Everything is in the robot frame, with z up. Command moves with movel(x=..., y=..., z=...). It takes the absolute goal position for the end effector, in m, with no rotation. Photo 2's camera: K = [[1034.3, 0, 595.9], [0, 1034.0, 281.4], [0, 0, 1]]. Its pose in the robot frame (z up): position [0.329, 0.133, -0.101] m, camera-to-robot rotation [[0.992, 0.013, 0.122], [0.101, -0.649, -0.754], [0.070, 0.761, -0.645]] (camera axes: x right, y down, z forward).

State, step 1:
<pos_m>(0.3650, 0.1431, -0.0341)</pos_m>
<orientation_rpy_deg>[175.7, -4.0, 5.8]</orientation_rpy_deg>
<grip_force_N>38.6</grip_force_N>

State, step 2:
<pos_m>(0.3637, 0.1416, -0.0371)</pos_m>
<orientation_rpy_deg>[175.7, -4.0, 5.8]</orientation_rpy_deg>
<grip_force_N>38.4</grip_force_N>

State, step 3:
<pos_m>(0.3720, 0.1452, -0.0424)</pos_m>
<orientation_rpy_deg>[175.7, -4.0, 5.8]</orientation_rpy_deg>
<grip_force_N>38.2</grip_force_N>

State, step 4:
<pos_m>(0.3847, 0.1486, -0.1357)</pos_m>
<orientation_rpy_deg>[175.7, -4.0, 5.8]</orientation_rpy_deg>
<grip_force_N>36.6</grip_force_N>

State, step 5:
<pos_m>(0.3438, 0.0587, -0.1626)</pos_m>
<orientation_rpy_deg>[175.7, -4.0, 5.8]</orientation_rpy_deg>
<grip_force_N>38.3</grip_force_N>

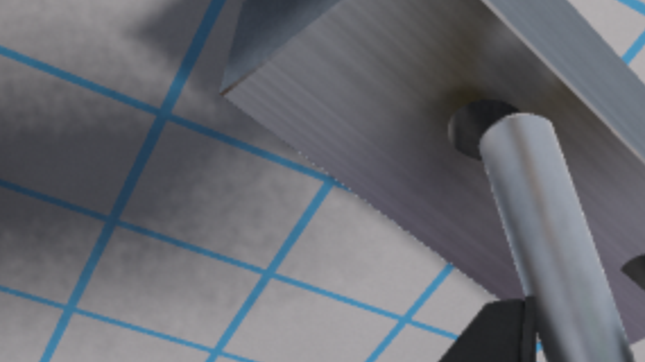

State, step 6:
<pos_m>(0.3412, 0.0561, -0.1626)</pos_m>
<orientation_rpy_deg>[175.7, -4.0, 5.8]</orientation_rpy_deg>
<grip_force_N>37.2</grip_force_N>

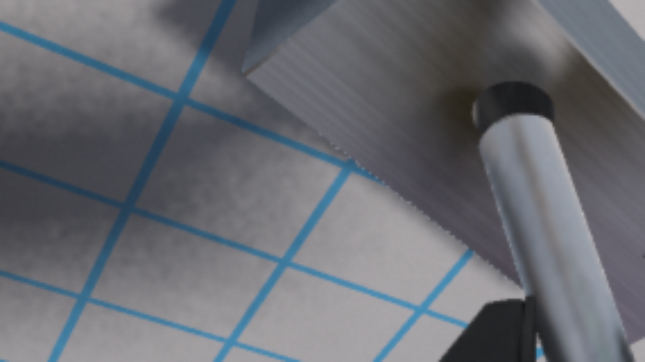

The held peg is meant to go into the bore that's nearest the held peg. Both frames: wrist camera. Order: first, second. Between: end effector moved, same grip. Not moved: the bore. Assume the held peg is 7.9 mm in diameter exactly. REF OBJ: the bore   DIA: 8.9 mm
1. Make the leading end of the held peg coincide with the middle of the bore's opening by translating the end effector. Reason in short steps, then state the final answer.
Now at (0.3412, 0.0561, -0.1626)
Move by (0.0002, -0.0016, -0.0045)
x: 0.3412 + 0.0002 = 0.3414
y: 0.0561 - 0.0016 = 0.0545
z: -0.1626 - 0.0045 = -0.1671
So: movel(x=0.3414, y=0.0545, z=-0.1671)
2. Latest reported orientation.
[175.7, -4.0, 5.8]
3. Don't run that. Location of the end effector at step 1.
(0.3650, 0.1431, -0.0341)
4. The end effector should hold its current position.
movel(x=0.3412, y=0.0561, z=-0.1626)
